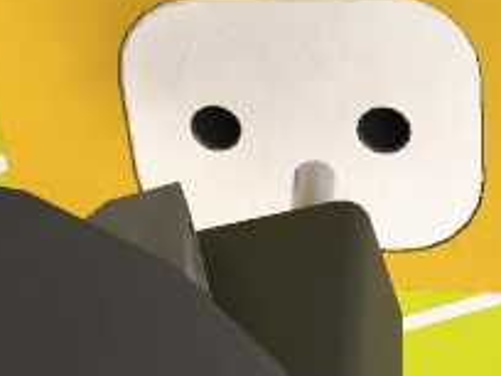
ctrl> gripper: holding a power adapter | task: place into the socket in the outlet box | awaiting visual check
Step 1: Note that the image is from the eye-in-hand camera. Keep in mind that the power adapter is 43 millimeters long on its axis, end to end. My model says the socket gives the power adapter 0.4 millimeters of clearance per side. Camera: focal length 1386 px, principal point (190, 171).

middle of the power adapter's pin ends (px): (227, 195)
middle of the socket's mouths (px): (298, 129)
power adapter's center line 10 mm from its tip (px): (216, 251)
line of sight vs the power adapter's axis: 34°
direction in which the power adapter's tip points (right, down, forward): [0.13, -0.53, 0.84]
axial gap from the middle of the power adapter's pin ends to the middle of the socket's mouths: 14 mm
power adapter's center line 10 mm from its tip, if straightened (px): (204, 249)
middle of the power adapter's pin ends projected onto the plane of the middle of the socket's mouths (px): (254, 127)

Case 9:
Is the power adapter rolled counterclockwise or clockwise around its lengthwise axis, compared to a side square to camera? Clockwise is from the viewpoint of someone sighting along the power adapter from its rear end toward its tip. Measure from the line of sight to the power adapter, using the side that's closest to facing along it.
counterclockwise

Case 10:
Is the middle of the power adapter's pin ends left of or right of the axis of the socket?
left

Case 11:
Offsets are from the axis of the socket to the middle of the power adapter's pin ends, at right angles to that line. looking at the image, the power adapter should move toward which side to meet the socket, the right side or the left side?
the right side

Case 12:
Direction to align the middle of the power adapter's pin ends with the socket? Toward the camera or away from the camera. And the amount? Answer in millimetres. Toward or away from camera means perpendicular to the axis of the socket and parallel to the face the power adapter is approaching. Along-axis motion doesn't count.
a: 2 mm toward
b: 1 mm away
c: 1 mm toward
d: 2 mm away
a

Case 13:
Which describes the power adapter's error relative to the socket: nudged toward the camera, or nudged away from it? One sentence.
It's nudged away from the camera.

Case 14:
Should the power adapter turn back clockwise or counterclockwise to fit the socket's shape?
clockwise
